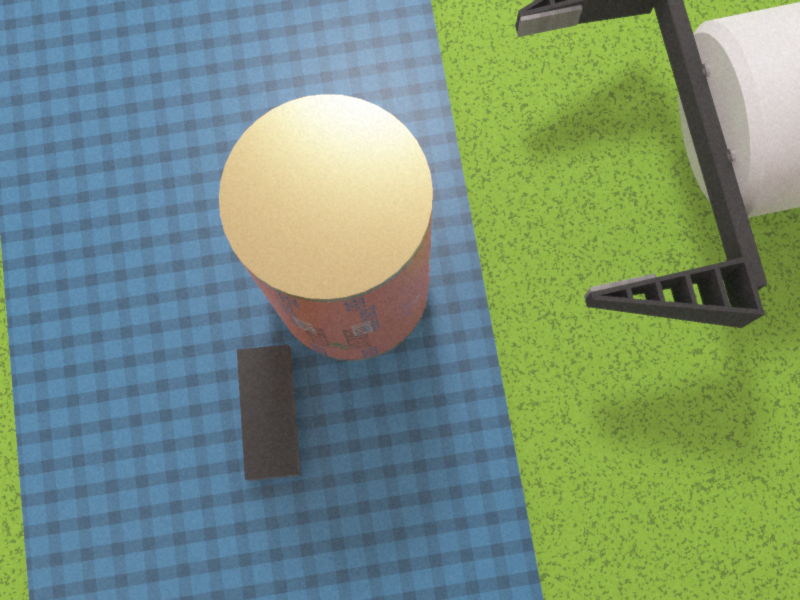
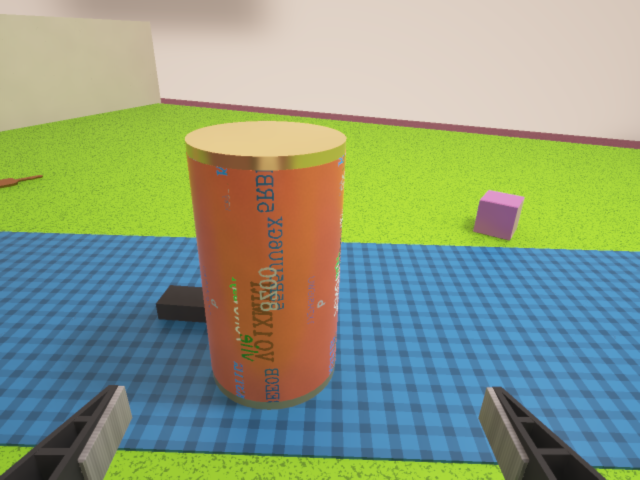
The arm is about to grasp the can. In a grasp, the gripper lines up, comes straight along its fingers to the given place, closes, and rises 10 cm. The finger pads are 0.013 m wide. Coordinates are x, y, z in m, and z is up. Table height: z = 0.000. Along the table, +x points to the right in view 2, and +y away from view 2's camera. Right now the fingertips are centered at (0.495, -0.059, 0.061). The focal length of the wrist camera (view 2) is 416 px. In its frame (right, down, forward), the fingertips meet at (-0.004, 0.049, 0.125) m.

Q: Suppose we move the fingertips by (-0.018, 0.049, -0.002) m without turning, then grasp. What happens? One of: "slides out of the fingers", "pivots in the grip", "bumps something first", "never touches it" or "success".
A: never touches it
